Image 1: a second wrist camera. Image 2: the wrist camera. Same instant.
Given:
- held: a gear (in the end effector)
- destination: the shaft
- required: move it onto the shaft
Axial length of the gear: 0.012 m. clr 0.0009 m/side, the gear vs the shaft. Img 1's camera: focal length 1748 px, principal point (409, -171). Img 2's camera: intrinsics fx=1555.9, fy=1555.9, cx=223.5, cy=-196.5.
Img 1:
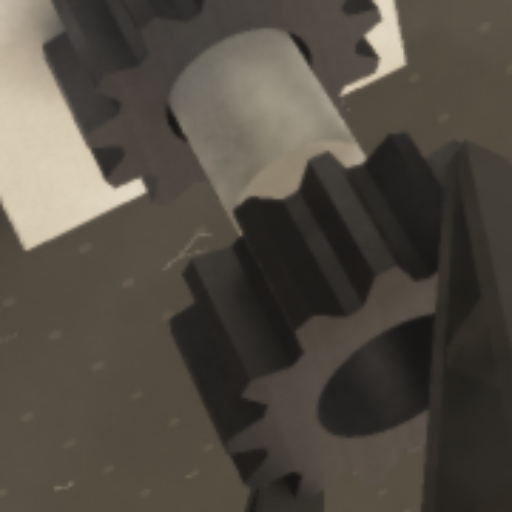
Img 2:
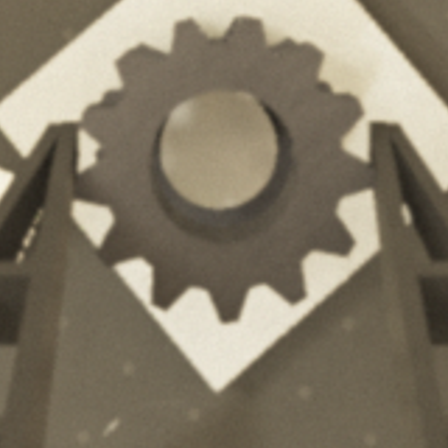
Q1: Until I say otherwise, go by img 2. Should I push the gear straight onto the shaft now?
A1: Yes. It's lined up and straight, so push it straight on.

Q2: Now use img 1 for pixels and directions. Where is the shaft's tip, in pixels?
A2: (301, 194)

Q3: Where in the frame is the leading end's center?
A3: (335, 261)

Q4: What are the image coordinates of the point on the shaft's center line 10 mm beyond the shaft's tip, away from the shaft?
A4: (350, 277)

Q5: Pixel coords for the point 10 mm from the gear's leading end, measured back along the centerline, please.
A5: (386, 352)

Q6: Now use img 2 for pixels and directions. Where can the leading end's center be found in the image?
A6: (222, 155)

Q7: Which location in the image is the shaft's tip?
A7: (218, 148)

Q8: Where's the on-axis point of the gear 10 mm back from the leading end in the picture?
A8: (223, 164)

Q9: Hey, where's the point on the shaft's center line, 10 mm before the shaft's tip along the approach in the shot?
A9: (218, 155)

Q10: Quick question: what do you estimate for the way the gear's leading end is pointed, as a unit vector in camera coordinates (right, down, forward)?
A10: [-0.01, 0.13, 0.99]

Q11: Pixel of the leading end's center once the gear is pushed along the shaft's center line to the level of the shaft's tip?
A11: (222, 149)

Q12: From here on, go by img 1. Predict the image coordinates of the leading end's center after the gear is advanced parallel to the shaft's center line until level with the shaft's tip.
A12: (298, 197)

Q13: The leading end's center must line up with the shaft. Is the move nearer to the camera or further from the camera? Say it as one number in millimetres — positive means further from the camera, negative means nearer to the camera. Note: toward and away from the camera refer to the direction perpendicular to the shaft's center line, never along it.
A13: -0.2
